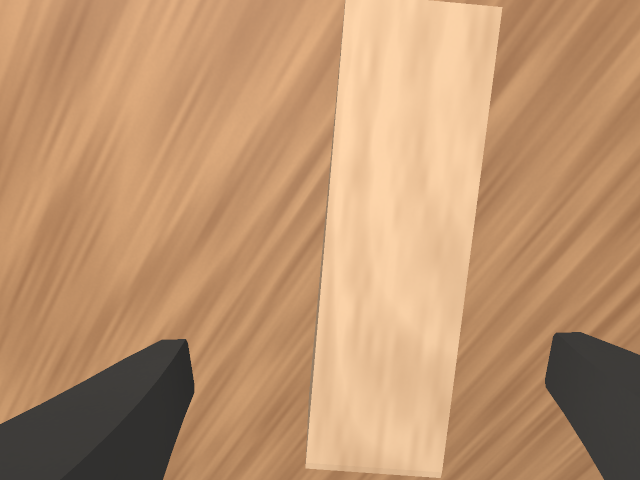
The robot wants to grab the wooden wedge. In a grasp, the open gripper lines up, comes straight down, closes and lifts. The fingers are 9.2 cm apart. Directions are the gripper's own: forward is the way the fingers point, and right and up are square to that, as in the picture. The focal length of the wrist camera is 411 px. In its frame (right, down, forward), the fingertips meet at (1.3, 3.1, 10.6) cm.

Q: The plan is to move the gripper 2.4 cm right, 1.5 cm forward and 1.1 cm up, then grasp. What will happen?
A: It's held firmly, and lifts cleanly.
